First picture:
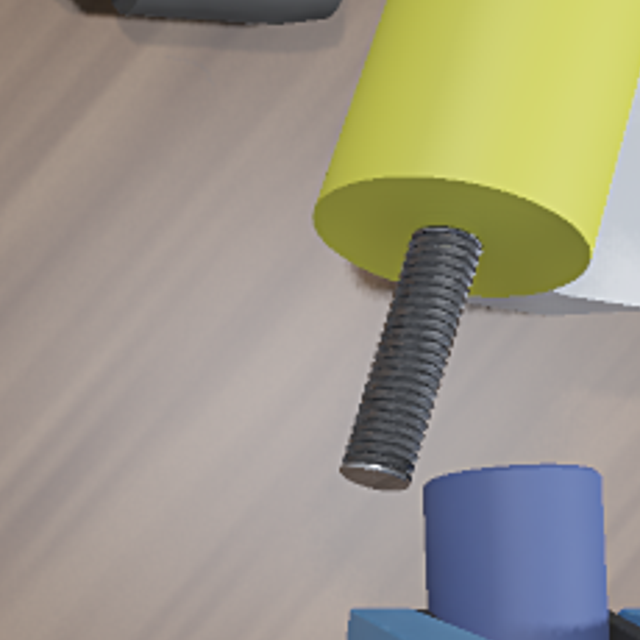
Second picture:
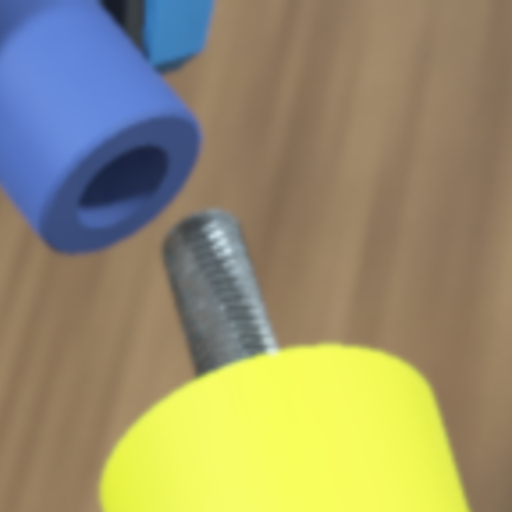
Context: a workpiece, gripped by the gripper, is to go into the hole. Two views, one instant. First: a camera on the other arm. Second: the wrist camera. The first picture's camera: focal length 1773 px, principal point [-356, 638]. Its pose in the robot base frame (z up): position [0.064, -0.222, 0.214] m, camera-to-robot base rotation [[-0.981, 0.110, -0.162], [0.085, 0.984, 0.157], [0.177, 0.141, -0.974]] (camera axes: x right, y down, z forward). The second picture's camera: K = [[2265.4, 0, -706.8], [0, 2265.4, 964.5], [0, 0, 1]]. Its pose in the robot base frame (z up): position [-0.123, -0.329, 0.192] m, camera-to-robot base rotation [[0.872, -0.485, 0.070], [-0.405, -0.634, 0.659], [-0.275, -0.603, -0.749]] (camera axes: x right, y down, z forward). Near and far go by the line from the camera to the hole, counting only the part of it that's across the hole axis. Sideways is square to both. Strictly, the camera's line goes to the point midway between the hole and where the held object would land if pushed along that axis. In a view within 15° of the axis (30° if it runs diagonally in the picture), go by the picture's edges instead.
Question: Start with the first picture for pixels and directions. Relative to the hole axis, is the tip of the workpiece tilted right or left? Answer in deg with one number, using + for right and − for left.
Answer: -17
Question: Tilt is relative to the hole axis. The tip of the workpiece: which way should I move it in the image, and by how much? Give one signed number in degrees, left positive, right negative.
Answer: -17°
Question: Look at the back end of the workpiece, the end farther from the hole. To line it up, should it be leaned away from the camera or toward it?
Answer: Toward it
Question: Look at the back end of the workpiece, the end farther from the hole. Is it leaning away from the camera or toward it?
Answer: Away
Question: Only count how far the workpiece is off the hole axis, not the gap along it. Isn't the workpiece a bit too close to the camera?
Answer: No
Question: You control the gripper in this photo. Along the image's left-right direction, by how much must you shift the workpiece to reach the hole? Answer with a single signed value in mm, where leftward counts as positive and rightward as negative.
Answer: -10.3 mm
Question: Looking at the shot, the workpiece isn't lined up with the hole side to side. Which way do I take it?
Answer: Right
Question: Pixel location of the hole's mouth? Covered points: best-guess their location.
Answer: [510, 477]
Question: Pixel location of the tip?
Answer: [373, 479]
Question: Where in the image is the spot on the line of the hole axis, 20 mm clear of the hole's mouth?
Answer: [500, 237]
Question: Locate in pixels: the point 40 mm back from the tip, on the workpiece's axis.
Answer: [504, 54]
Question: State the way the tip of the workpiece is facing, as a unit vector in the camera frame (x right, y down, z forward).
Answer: [-0.33, 0.94, -0.10]
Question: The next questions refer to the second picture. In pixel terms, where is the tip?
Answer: [199, 237]
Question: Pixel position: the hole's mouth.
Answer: [122, 186]
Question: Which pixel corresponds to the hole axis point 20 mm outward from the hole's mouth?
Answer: [271, 370]
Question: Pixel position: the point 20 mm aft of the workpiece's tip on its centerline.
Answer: [257, 435]
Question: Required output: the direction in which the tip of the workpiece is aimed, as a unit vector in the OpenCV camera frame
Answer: [-0.02, -0.88, 0.48]
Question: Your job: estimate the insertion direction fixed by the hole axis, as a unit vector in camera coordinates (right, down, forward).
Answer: [-0.35, -0.81, 0.48]
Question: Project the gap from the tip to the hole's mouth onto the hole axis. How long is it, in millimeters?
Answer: 1.0 mm
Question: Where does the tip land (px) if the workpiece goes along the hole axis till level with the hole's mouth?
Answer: [192, 228]
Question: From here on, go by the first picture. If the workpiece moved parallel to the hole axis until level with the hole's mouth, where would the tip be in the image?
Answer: [374, 491]
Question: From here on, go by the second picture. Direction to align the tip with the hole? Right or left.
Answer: Left
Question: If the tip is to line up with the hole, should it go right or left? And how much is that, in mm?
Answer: Left, 1.8 mm
